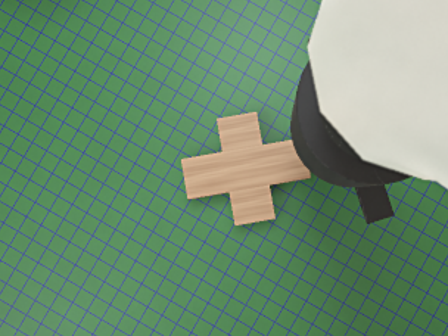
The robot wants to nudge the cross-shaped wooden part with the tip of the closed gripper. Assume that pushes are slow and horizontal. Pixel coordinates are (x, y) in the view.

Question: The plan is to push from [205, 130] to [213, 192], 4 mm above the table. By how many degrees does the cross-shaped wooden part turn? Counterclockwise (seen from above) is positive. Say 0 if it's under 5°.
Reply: 34
